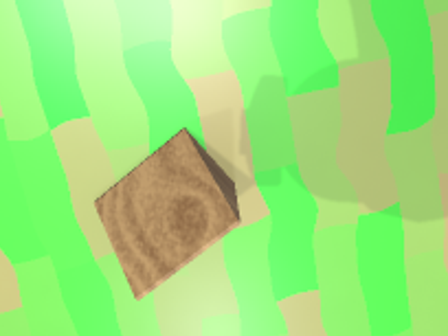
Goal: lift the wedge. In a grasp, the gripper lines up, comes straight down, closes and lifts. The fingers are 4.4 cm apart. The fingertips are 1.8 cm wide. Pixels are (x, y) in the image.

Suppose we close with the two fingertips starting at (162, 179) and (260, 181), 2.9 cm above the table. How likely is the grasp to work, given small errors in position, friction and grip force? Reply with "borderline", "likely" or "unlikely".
unlikely
